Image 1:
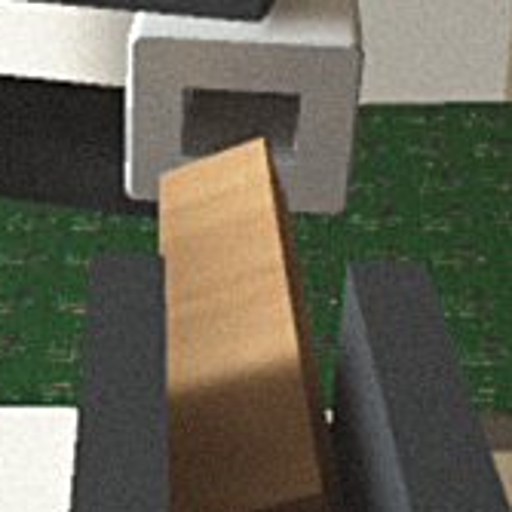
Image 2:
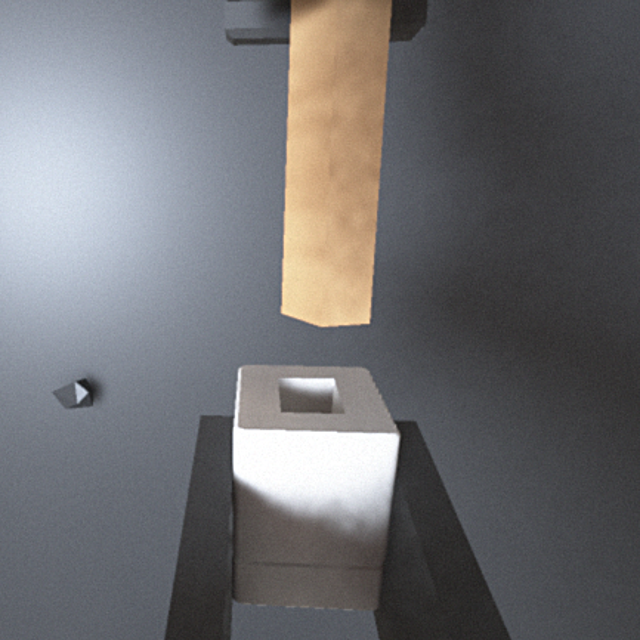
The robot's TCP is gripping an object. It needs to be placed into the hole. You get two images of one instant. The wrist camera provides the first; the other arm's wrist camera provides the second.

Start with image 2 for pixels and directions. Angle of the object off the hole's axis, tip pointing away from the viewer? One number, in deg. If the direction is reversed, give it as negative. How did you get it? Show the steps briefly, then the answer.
Tip at (323, 318)
30 mm back along its center line: (337, 34)
If it were straight, that would be at (341, 27)
The difference has a component of 5.1 px away from the viewer
At about 1.66 px/mm, that's 5.1 / 1.66 = 3.1 mm
Its back end leans asin(3.1 / 30) = 6° that way, so its tip points toward the viewer
So: -6
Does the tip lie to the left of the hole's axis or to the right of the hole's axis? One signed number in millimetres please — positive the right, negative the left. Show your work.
Tip at (323, 318), hole at (309, 394)
Gap along the axis ≈ 10.2 mm
Pushed straight in, it lands at (318, 398)
Its miss has a component of 9.4 px to the right
Scale that way ≈ 8.19 px/mm
Offset = 9.4 / 8.19 = 1.1 mm
So: 1.1
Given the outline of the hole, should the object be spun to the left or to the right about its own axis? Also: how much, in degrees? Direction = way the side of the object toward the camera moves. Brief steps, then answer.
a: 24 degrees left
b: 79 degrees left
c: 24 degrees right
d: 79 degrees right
Across its tip, its midline runs from (300, 319) to (346, 316)
Matched to the hole, that would run from (297, 317) to (349, 318)
So it's rolled about 24° to the right
So: a
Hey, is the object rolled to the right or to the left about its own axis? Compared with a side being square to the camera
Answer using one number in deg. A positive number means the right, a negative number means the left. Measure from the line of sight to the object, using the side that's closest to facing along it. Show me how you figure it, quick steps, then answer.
Across its tip, its midline runs from (300, 319) to (346, 316)
Square to the camera, that would run from (297, 317) to (350, 318)
So it's rolled about 30° to the right
So: 30
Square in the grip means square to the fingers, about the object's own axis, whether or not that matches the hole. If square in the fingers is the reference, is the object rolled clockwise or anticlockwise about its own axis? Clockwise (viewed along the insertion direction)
Anticlockwise
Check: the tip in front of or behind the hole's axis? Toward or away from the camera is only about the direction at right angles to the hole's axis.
In front
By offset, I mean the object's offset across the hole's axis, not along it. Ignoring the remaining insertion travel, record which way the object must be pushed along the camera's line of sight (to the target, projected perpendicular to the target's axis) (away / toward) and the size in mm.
Away, 0.9 mm
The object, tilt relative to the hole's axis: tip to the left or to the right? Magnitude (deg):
1 degree right
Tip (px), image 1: (222, 184)
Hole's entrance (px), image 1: (239, 125)
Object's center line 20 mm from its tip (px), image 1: (234, 309)
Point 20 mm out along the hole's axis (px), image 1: (228, 230)
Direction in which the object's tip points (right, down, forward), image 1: [0.07, -0.46, 0.88]
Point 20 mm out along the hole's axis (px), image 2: (318, 231)
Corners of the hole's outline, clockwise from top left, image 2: (277, 378), (334, 379), (345, 414), (280, 412)
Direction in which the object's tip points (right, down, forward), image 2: [0.00, 0.97, 0.25]
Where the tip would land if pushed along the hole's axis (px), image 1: (228, 135)
